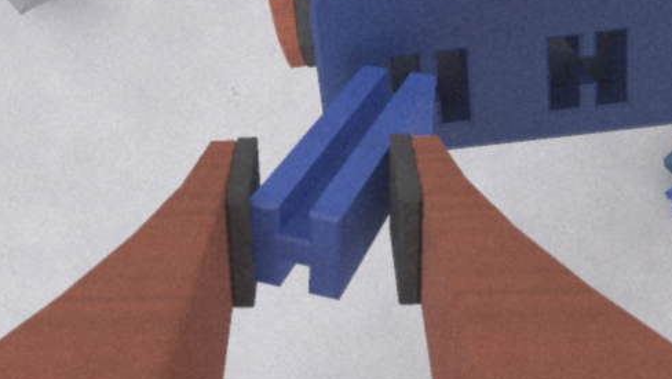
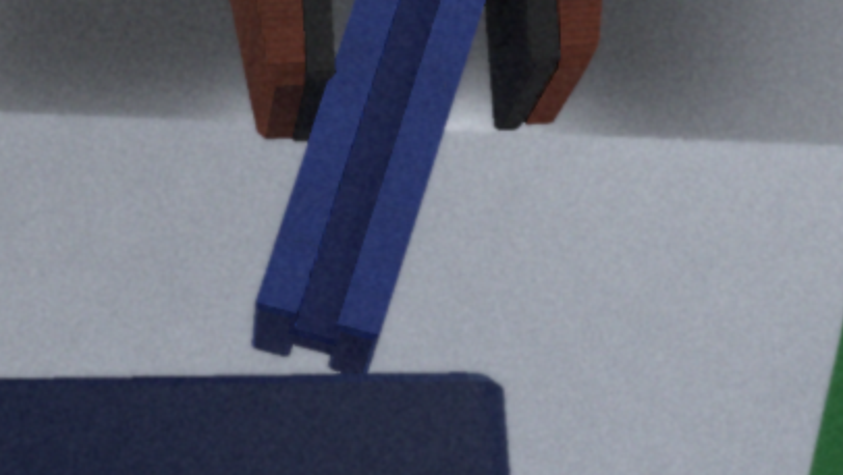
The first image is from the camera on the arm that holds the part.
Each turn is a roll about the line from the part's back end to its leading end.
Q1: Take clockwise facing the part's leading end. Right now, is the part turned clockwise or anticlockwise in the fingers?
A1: anticlockwise
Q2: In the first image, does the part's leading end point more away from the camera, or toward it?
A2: away
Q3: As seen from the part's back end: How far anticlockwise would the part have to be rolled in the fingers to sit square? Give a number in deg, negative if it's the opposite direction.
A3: 2.5
